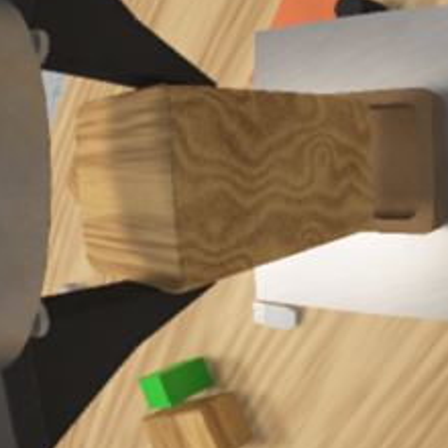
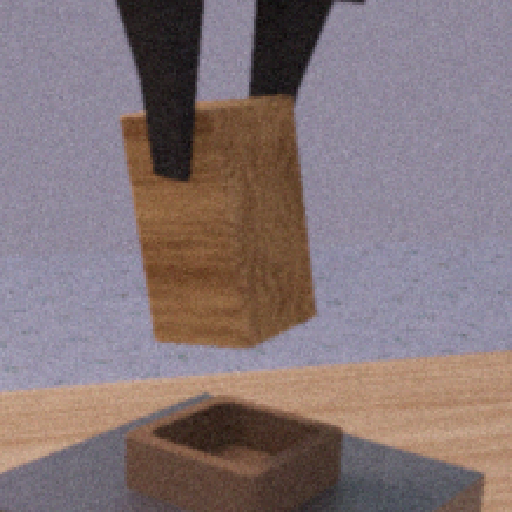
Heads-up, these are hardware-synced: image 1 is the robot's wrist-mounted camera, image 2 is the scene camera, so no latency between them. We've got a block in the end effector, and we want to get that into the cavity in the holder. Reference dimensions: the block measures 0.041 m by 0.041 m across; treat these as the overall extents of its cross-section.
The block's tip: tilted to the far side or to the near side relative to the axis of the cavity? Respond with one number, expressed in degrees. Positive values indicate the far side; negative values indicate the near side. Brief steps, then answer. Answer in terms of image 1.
If it were straight, the block would be seen about 28° from end-on
It's seen about 37° from end-on
Its rear end leans 37 - 28 = 9° to the far side, so its tip points to the near side
=> -9
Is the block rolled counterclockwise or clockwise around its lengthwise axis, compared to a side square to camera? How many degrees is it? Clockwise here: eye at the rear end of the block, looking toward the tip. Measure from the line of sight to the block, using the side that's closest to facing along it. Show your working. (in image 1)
Across its tip, its midline runs from x=314, y=102 to x=320, y=226
Square to the camera, that would run from x=310, y=103 to x=324, y=226
So it's rolled about 5° clockwise
=> Clockwise, 5°
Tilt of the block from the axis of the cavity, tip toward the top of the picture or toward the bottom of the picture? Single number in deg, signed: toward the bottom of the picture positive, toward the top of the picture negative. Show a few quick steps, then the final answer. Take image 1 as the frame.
Tip at x=317, y=164
50 mm back along its center line: x=196, y=179
If it were straight, that would be at x=217, y=163
The difference has a component of 17.6 px toward the bottom of the picture
At about 4.17 px/mm, that's 17.6 / 4.17 = 4.2 mm
Its rear end leans asin(4.2 / 50) = 5° that way, so its tip points toward the top of the picture
=> -5
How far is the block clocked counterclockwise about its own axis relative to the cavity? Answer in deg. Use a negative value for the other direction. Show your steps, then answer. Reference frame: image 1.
Across its tip, its midline runs from x=314, y=102 to x=320, y=226
Matched to the cavity, that would run from x=314, y=102 to x=320, y=226
So it's rolled about 0°
=> 0
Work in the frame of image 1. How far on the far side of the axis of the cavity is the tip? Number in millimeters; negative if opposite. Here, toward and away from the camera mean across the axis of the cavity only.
0.4
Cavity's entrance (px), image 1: x=363, y=161
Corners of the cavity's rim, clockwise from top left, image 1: x=313, y=108, x=417, y=101, x=418, y=220, x=314, y=217
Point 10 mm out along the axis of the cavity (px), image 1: x=353, y=161
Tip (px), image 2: x=236, y=328
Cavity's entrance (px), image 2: x=236, y=431
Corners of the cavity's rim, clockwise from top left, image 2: x=144, y=433, x=224, y=399, x=325, y=429, x=250, y=467
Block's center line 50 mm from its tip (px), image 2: x=216, y=177
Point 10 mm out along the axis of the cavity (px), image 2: x=237, y=403
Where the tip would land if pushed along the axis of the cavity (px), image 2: x=232, y=432
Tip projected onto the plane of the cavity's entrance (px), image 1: x=362, y=165
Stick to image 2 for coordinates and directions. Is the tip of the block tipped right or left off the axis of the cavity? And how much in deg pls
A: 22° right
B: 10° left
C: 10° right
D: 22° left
C
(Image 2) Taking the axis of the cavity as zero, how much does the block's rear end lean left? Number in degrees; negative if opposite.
10
